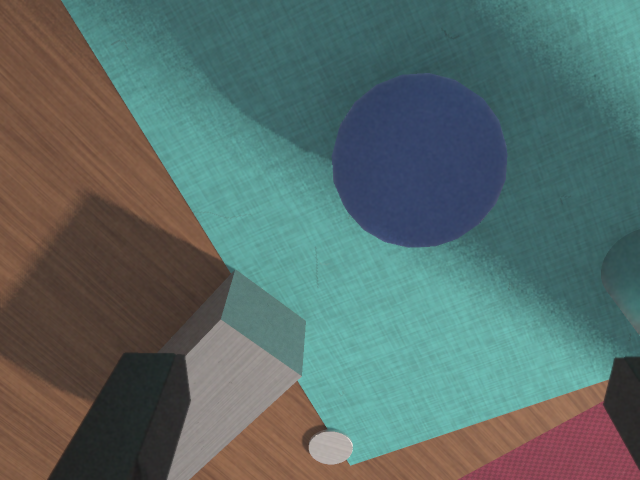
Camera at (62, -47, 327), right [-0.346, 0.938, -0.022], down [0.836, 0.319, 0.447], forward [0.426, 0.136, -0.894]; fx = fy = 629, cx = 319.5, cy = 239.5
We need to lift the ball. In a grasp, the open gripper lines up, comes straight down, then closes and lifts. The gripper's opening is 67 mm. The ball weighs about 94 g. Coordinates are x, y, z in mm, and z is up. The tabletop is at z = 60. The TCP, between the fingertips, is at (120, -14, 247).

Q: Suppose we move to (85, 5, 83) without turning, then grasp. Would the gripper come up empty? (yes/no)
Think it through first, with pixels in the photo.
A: Open fingertips: (352, 44) and (532, 43)
Their height above the table: 23 mm
Way in: clear.
Between the pads: nothing. They close 5 mm to the side of it.
Answer: yes

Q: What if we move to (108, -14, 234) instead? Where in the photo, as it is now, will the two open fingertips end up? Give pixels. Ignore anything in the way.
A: (221, 278) and (615, 280)

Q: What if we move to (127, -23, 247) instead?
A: (124, 395) and (535, 398)

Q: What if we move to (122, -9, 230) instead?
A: (229, 337) and (588, 340)

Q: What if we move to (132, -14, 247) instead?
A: (170, 429) and (568, 433)

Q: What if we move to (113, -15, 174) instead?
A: (251, 176) and (510, 176)

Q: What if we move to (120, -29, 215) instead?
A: (153, 257) and (485, 259)
